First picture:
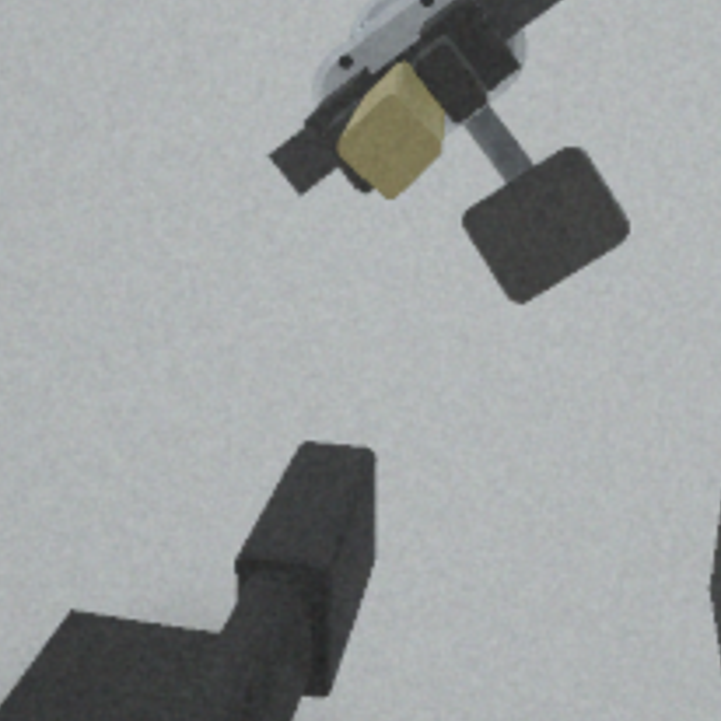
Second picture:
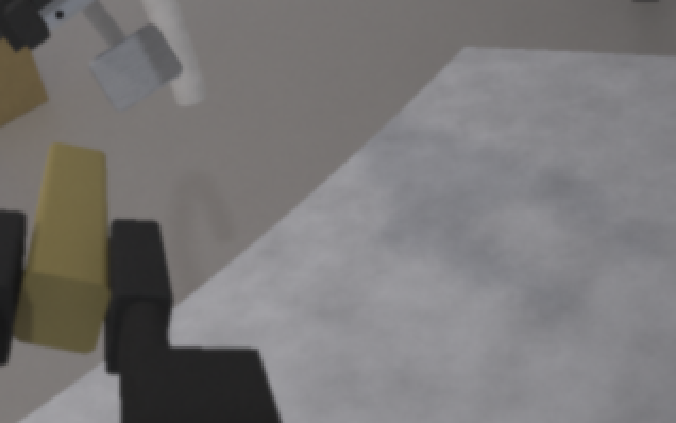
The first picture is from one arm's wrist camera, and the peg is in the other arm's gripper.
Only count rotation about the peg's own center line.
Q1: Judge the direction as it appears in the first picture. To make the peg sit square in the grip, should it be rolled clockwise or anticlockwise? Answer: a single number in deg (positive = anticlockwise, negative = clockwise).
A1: -7

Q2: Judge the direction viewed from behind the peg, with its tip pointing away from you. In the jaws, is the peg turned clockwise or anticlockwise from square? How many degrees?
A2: clockwise, 7°

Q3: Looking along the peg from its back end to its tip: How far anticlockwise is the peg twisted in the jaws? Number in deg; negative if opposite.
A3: -7
